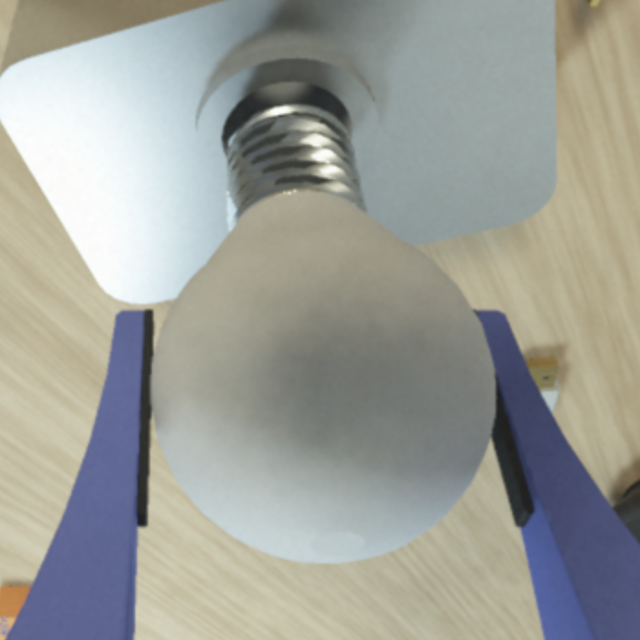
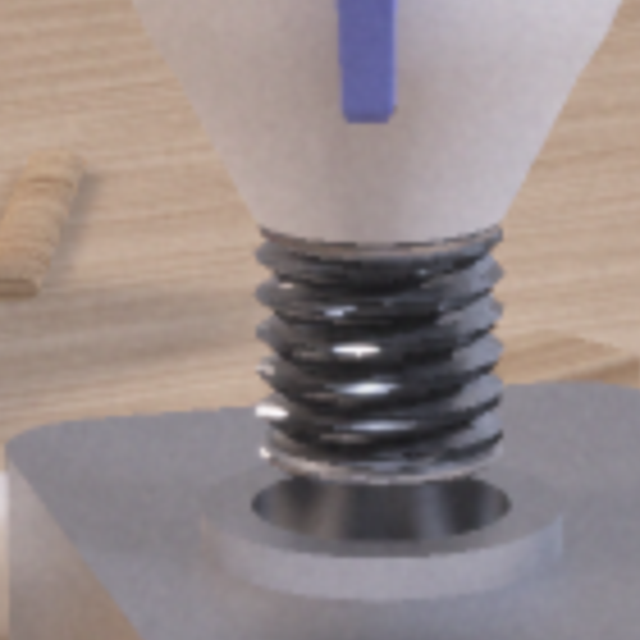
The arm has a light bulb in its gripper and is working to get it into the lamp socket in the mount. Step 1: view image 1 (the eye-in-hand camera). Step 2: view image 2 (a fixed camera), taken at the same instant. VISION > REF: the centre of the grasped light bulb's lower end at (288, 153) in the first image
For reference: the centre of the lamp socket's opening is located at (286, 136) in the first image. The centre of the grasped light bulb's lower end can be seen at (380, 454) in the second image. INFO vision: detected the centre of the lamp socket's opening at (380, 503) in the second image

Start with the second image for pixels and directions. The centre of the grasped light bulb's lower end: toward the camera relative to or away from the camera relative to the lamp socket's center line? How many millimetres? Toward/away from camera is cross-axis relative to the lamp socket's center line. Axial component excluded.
0.0 mm
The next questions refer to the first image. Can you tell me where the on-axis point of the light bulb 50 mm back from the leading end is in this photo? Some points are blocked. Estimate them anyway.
(313, 349)
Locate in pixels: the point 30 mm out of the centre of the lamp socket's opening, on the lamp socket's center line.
(299, 239)
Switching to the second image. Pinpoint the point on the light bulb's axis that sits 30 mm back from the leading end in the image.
(378, 174)
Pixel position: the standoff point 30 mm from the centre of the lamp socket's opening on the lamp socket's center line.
(378, 224)
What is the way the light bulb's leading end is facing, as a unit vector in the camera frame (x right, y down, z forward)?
[0.03, 0.97, 0.23]
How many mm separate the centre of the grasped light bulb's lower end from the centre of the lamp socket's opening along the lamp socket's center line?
5.3 mm
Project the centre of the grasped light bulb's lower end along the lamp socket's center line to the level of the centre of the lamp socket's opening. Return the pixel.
(381, 503)
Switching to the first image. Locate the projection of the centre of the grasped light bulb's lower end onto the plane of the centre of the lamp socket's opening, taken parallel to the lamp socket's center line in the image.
(286, 136)
